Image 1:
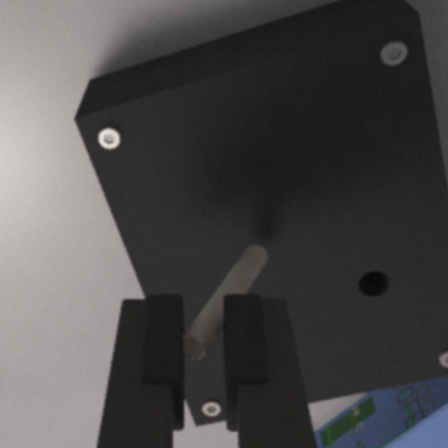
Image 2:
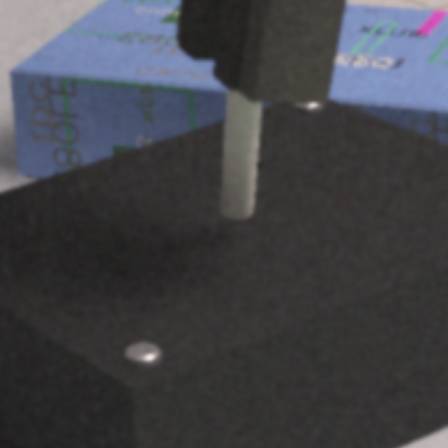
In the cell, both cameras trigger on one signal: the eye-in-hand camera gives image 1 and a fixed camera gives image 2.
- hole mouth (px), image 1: [373, 284]
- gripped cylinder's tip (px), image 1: [256, 254]
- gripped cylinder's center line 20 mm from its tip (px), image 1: [223, 303]
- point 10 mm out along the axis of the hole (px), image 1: [384, 311]
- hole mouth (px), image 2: [240, 166]
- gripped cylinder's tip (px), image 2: [236, 209]
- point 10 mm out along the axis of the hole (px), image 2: [237, 106]
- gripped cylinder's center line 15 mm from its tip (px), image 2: [242, 130]
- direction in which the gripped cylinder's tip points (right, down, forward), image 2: [-0.02, 0.74, 0.67]
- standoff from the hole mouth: 4.8 mm
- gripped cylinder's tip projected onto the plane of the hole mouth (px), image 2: [238, 239]
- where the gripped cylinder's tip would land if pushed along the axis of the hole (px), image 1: [255, 242]
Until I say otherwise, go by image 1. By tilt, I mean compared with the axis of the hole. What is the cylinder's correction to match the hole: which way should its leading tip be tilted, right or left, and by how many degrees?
Left, 20 degrees
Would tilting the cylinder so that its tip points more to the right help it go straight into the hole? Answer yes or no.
no
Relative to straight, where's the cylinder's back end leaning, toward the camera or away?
It's leaning toward the camera.
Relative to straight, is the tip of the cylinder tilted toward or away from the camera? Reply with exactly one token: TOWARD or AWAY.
AWAY
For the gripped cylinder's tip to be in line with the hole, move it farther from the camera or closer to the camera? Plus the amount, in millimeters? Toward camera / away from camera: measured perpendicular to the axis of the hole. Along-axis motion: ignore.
16.7 mm farther
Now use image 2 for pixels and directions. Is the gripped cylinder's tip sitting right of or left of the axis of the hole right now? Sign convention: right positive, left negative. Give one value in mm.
-0.9
